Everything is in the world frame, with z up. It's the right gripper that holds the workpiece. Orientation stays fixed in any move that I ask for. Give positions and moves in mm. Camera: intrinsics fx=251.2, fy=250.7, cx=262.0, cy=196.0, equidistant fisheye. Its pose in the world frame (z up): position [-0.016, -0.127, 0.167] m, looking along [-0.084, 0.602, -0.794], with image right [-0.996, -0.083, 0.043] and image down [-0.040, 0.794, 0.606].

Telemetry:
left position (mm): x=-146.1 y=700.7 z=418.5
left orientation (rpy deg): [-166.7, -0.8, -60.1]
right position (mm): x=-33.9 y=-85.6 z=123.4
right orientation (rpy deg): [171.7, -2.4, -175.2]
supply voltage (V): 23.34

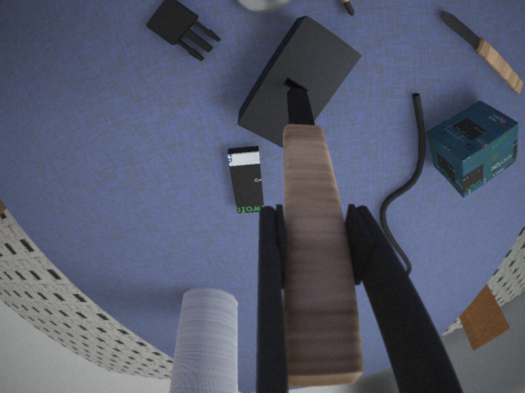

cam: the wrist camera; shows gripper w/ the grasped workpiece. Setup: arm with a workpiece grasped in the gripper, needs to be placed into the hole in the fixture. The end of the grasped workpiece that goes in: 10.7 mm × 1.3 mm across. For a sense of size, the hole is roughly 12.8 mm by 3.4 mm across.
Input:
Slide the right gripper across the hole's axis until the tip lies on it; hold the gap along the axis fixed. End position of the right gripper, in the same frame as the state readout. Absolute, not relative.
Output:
x=-34.1 y=-86.0 z=123.4
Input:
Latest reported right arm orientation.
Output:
[171.7, -2.4, -175.2]
